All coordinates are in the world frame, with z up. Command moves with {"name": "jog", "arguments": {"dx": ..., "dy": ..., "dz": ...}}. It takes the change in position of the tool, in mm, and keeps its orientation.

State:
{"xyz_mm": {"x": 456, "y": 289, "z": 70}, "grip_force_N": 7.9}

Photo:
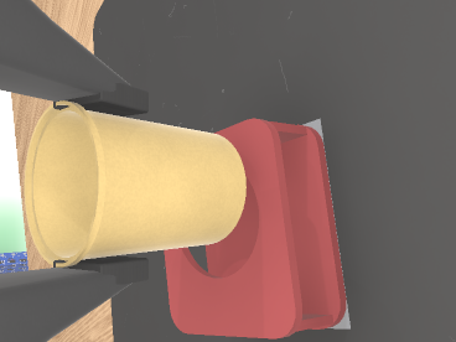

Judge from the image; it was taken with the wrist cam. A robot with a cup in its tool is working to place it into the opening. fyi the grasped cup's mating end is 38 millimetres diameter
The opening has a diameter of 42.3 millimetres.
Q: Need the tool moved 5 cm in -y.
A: {"name": "jog", "arguments": {"dx": 0, "dy": -50, "dz": 0}}
